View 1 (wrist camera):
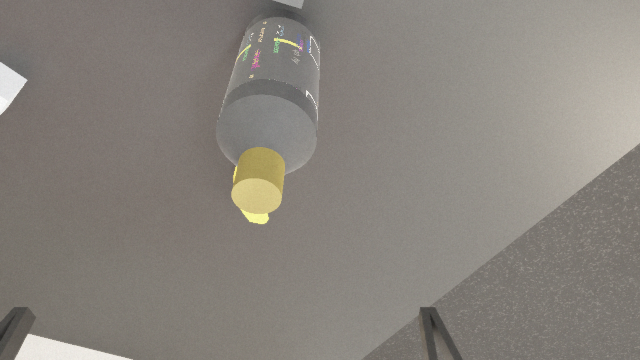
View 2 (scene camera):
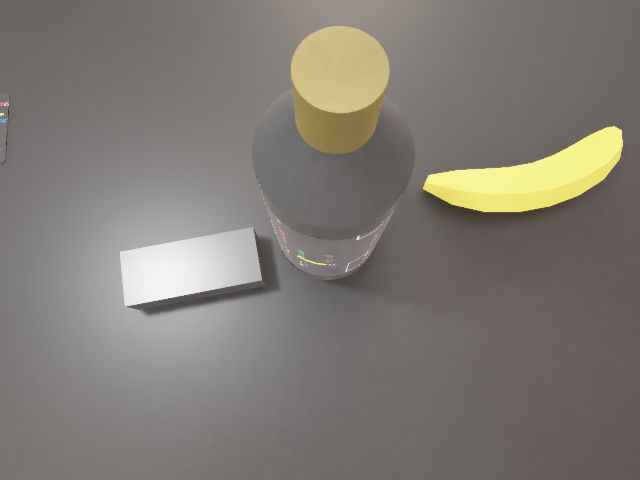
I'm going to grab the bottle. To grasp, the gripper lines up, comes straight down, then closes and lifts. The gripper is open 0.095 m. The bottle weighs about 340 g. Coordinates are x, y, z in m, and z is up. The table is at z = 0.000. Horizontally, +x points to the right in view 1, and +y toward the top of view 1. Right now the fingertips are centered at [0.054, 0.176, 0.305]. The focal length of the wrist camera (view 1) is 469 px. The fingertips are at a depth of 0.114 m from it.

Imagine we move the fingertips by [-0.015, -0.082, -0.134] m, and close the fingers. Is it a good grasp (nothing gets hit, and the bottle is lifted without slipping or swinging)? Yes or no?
Yes

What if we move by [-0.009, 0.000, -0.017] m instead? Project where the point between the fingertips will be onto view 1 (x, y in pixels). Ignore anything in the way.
[199, 256]

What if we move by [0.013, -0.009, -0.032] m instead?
[286, 238]
